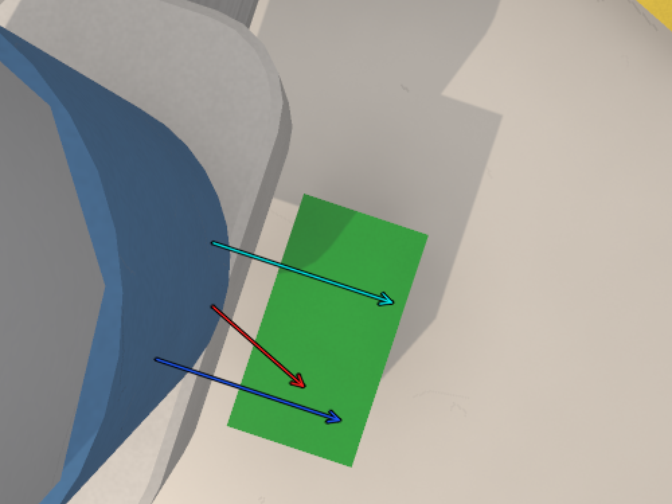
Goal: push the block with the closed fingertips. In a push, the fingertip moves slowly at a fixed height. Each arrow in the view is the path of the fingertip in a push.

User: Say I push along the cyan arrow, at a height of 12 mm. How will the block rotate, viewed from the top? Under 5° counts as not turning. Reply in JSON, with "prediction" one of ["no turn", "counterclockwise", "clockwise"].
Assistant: {"prediction": "clockwise"}
